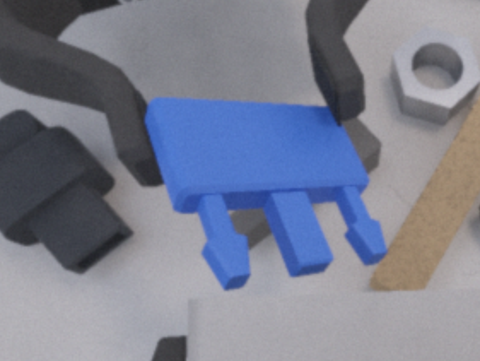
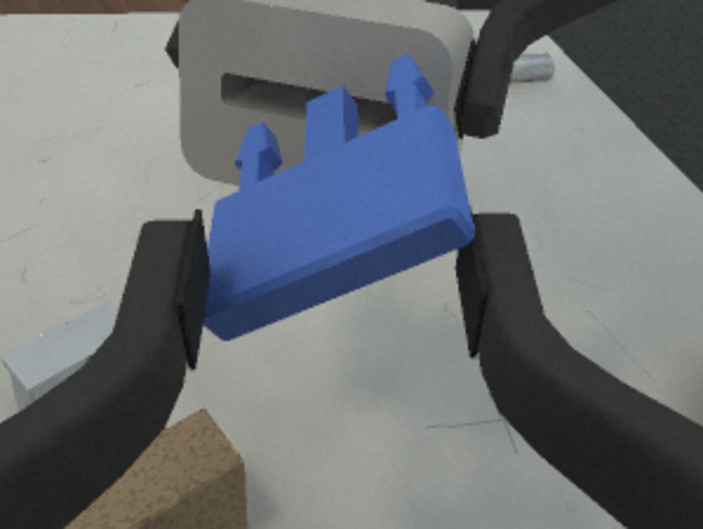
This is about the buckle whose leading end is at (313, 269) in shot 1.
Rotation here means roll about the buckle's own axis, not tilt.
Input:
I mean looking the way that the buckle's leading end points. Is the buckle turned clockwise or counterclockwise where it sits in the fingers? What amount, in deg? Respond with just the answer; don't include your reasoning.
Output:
Counterclockwise, 30 deg

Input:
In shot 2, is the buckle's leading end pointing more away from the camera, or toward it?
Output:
Away

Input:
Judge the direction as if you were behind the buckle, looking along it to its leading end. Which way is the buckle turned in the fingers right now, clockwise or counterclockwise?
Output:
Counterclockwise

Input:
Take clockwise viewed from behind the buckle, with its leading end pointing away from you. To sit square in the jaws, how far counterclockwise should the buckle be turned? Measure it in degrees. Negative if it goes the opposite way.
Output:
-30

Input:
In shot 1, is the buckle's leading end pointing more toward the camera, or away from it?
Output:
Toward

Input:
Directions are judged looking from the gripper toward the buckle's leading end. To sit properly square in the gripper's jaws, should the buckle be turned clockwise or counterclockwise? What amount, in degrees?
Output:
Clockwise, 30 deg
